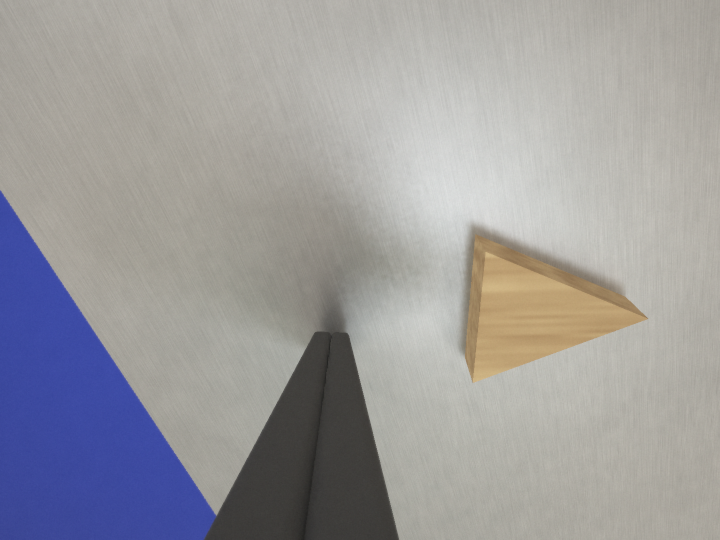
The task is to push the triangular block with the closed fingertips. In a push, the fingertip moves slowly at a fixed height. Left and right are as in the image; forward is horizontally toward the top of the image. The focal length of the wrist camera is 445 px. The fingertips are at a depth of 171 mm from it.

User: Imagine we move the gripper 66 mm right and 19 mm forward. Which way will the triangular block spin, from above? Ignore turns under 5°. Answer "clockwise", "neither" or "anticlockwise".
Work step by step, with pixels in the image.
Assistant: The push goes from (331, 347) to (511, 306).
In the image, it goes mostly right.
The center of mass is at (527, 309). Projected to the push's height, it's at (525, 305).
The push's line passes through the center of mass.
Pushing right, through the center of mass, slides it with almost no turn.
Answer: neither

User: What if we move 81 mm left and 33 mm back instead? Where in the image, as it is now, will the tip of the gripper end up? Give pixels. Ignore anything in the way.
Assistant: (139, 409)
